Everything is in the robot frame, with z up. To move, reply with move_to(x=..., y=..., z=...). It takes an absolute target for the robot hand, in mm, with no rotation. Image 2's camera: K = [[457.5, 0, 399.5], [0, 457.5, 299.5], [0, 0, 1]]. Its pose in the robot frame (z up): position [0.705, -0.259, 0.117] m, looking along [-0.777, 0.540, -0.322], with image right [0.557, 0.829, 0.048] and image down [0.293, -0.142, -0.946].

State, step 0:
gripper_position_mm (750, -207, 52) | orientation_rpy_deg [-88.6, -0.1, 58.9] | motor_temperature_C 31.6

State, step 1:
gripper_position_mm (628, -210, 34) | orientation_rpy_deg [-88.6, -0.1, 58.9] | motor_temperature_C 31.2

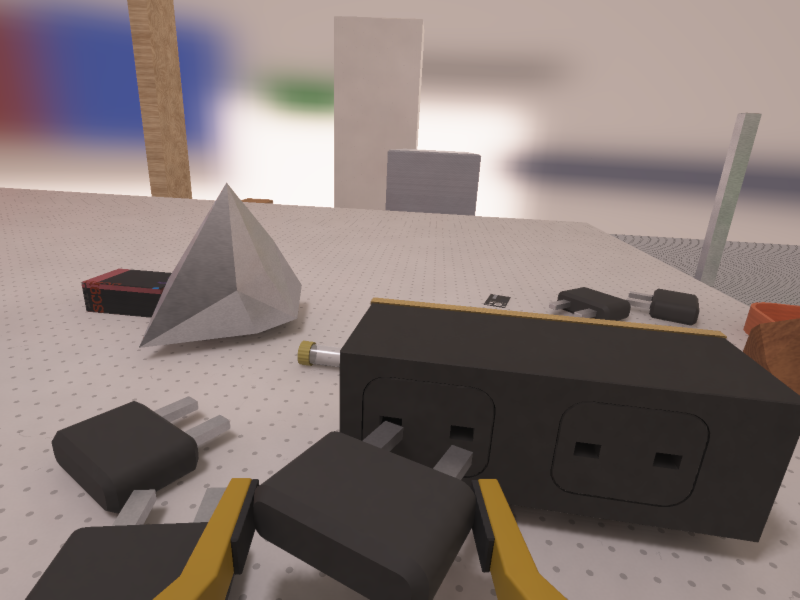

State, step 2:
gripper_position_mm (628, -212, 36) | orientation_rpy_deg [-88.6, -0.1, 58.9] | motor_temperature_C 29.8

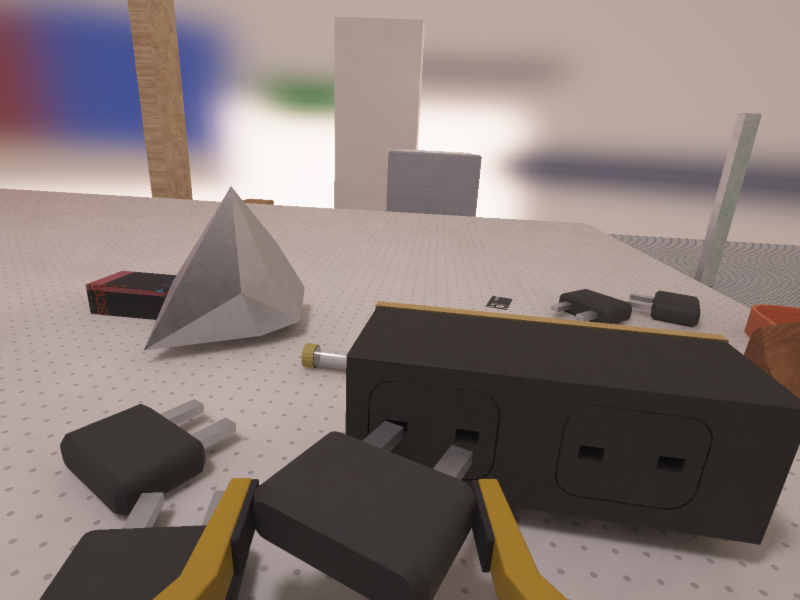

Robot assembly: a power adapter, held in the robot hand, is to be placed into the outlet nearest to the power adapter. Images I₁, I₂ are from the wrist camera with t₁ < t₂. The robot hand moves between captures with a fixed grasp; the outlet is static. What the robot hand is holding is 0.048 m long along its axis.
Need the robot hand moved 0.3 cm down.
move_to(x=628, y=-212, z=33)

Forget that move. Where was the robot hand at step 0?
(750, -207, 52)
